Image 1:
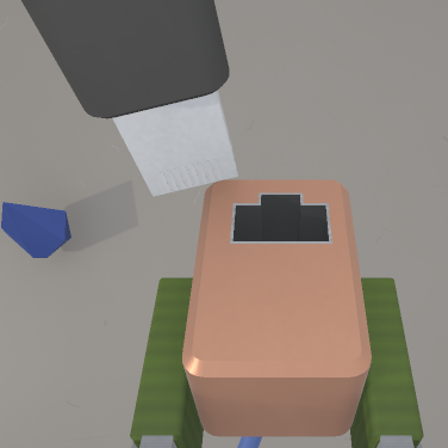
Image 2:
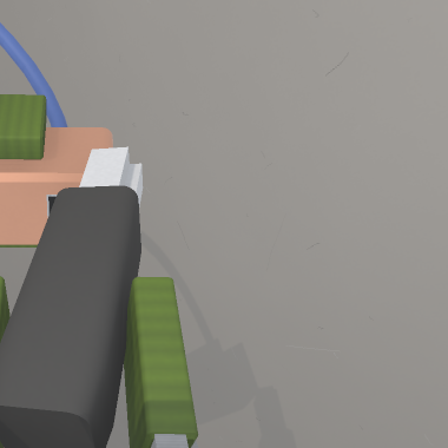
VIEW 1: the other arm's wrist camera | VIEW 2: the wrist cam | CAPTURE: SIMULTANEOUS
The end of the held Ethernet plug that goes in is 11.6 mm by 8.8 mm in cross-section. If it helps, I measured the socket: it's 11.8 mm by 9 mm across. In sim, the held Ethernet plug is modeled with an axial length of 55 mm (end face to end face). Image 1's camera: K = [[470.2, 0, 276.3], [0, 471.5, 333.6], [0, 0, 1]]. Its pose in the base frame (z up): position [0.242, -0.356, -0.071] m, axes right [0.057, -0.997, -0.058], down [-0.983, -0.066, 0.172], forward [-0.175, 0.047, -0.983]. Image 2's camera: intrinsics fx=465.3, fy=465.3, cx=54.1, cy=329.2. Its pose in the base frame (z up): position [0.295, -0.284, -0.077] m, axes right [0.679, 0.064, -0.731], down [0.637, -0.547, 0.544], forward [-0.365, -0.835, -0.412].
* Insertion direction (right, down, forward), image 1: [0.00, 0.58, 0.81]
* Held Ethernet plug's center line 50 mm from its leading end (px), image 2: (54, 400)
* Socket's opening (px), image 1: (280, 223)
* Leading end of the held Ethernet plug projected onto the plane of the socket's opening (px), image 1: (194, 178)
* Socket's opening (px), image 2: (65, 217)
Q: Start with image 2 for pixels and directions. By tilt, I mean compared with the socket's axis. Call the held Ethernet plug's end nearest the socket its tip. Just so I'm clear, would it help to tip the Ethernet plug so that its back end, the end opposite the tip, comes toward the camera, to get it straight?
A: No
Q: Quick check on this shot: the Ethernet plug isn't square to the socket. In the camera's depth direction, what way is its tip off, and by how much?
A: Away from the camera, 7°
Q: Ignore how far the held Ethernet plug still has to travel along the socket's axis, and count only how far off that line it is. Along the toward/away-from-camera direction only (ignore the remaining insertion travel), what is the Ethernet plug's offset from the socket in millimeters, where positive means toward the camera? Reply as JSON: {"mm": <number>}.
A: {"mm": 11.3}
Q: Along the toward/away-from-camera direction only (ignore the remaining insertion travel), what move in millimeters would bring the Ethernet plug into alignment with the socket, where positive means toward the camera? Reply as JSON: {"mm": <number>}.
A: {"mm": -11.3}
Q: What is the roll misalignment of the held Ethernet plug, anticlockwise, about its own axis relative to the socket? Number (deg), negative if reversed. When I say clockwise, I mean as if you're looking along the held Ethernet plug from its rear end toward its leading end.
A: 11
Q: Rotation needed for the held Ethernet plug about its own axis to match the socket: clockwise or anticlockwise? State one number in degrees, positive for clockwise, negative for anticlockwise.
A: 11
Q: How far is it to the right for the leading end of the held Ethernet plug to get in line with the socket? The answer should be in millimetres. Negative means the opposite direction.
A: -9.7
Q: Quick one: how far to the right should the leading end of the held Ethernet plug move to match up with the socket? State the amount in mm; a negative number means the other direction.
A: -9.7
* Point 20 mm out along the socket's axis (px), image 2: (63, 292)
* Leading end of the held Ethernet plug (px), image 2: (113, 176)
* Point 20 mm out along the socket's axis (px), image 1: (282, 54)
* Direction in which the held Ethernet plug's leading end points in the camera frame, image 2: [0.22, -0.75, 0.62]
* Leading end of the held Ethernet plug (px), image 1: (193, 169)
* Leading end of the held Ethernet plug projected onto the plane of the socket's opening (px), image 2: (112, 171)
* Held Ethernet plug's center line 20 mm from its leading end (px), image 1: (136, 19)
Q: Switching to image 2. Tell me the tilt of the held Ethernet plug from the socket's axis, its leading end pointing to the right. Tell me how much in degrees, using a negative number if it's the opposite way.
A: 11
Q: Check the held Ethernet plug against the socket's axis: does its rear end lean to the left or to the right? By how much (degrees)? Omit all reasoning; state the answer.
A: Left, 11°
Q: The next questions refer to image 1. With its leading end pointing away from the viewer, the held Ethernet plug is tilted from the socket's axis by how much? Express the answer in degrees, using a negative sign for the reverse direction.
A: 10
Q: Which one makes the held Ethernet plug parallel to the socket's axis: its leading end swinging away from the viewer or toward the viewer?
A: Toward
